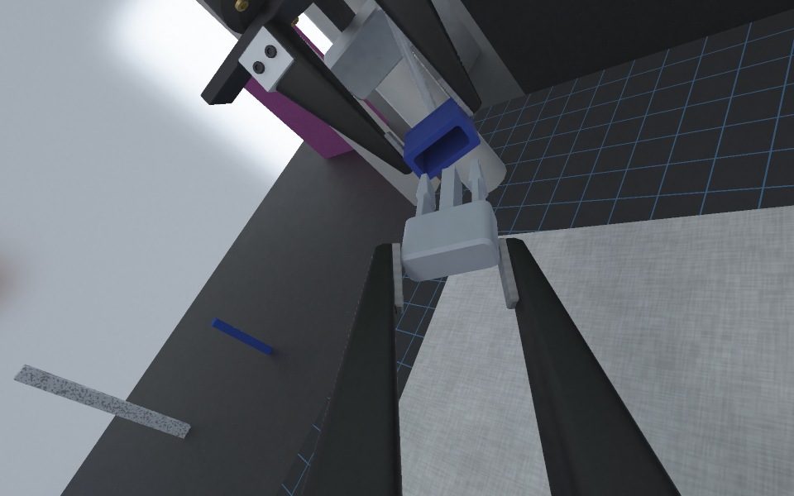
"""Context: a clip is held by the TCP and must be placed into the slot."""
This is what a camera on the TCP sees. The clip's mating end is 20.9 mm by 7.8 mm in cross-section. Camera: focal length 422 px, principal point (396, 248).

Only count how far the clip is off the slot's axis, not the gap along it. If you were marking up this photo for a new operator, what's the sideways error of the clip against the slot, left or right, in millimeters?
Right, 2.5 mm

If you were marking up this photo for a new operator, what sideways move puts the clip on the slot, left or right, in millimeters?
Left, 2.5 mm

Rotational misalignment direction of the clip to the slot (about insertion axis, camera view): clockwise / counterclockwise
clockwise

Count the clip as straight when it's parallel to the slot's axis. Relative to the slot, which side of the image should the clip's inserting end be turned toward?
Left

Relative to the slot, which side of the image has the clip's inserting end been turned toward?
Right

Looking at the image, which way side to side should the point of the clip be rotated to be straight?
Left

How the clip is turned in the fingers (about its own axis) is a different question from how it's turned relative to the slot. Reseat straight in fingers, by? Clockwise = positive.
+22°

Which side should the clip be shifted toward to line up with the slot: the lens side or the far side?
the far side

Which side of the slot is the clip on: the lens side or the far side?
the lens side

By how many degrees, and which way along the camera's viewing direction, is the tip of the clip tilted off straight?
10° toward the camera
